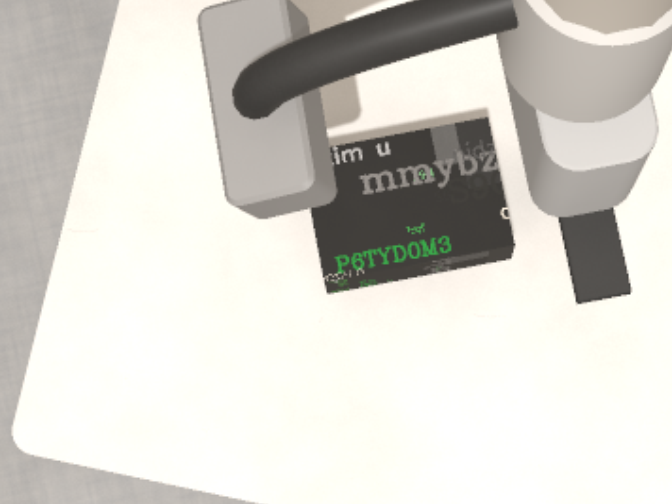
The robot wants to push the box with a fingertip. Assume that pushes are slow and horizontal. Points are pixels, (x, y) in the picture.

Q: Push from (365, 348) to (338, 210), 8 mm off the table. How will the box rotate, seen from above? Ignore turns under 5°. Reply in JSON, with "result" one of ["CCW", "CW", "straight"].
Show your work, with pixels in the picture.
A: In the picture, it goes mostly up.
The center of mass is at (406, 206).
The push's line passes left of the center of mass.
Pushing up, left of the center of mass, turns it clockwise.
Answer: {"result": "CW"}
